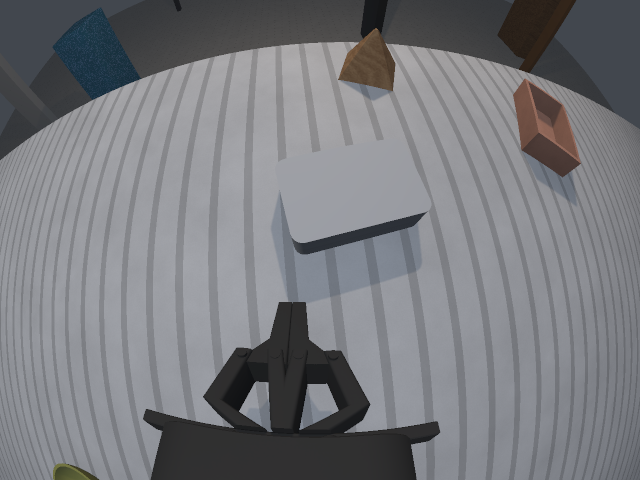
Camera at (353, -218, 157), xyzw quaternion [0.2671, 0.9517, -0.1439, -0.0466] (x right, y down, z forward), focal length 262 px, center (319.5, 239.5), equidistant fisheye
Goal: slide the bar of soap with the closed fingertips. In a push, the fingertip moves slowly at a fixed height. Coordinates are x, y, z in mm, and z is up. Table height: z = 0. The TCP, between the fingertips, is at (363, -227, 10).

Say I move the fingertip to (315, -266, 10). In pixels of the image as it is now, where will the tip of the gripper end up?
(330, 216)

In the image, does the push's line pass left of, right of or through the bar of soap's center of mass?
Left of it

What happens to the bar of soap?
It slides, and turns clockwise by about 15° (seen from above).

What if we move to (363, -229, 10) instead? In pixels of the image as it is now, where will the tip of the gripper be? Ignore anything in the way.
(290, 310)
